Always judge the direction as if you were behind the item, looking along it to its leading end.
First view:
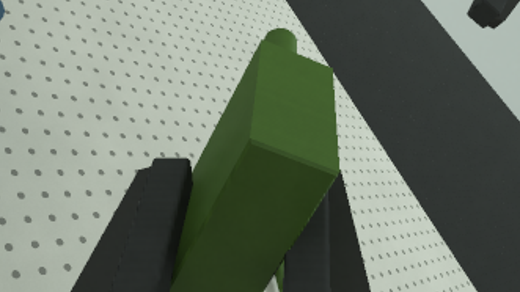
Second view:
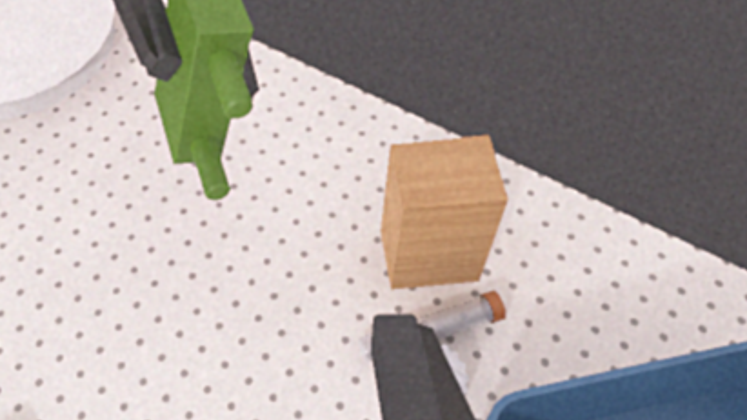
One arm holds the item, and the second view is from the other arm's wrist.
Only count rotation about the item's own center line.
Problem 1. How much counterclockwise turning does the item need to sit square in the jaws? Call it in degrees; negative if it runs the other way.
26

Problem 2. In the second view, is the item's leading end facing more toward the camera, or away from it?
toward

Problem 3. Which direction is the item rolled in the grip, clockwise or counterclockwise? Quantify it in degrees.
clockwise, 26°
